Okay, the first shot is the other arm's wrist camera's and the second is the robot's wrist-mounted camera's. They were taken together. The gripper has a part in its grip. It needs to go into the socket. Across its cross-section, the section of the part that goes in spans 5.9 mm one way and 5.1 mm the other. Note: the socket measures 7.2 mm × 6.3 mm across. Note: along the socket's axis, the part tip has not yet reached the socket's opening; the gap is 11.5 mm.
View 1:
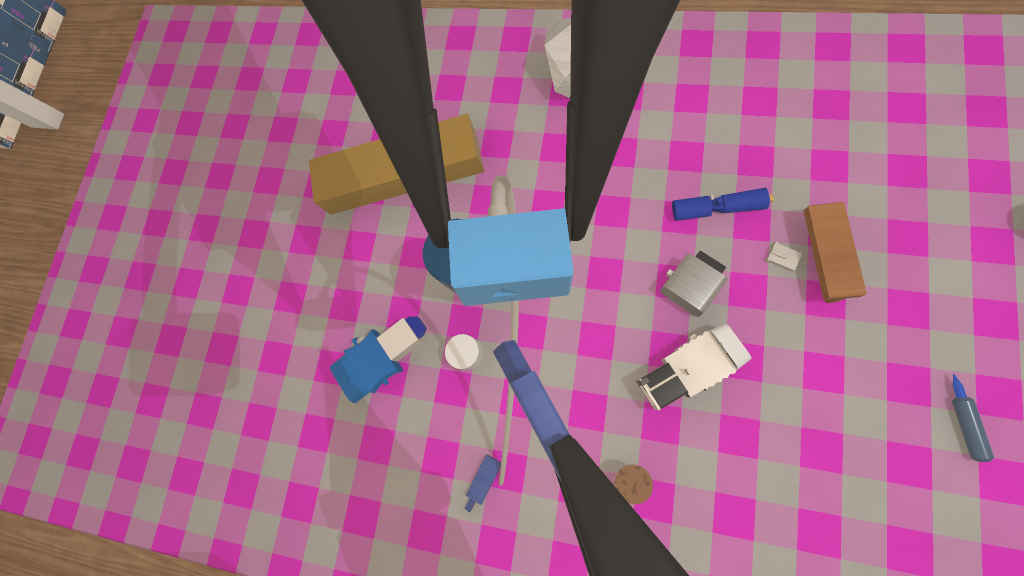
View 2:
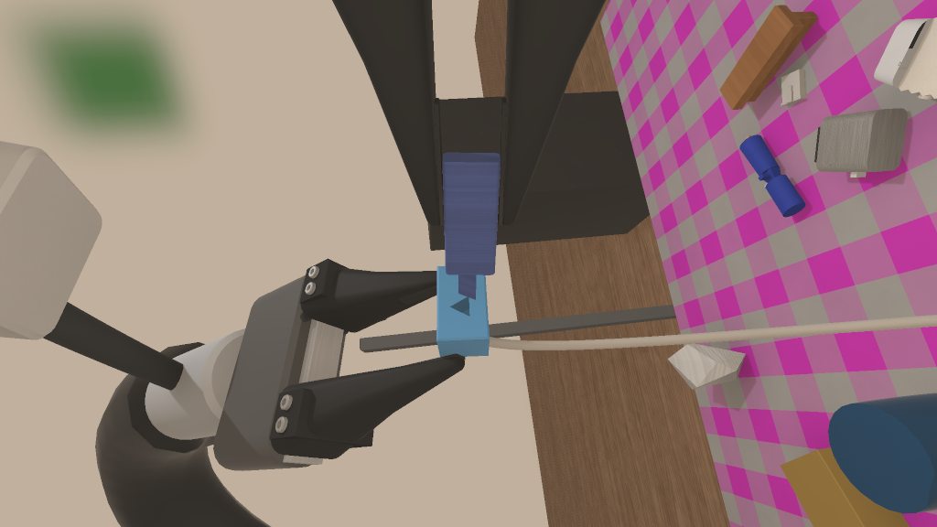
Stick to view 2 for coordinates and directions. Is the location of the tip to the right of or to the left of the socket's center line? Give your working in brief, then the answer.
Tip at (469, 293), socket at (462, 306)
Gap along the axis ≈ 11.5 mm
Pushed straight in, it lands at (470, 310)
Its miss has a component of 7.4 px to the right
Scale that way ≈ 3.14 px/mm
Offset = 7.4 / 3.14 = 2.4 mm
=> Right

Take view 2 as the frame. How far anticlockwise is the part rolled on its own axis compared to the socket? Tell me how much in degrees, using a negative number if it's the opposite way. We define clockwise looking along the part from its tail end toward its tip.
-2

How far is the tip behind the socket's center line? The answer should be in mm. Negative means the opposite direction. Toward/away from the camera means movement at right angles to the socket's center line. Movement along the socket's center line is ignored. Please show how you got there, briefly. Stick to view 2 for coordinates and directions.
View 2: tip at (469, 293), socket at (462, 306)
View 1: tip at (503, 344), socket at (504, 293)
Let g be the gap along the axis, d the offset away from view 2's camera, and s the offset to the right in view 2
s ≈ 2.4 mm
In view 2 it looks 3.5 mm out along the axis: 0.43 g + 0.9 d - 0.02 s = 3.5
In view 1 it looks 11.7 mm out along the axis: 0.96 g - 0.02 d + 0.29 s = 11.7
Solving: g = 11.4 mm, d = -1.5 mm
=> -1.5

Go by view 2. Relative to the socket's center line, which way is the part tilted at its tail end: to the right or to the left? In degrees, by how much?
Right, 2°

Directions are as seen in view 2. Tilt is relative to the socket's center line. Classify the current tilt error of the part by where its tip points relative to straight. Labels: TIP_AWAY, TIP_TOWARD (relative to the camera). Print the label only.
TIP_TOWARD

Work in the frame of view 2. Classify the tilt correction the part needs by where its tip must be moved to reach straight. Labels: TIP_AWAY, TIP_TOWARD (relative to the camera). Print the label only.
TIP_AWAY
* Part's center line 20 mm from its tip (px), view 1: (546, 423)
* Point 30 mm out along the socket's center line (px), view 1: (516, 426)
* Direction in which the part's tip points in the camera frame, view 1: [-0.48, -0.84, 0.25]
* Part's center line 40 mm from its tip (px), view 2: (471, 165)
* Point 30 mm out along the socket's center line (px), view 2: (459, 256)
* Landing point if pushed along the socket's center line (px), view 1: (499, 296)
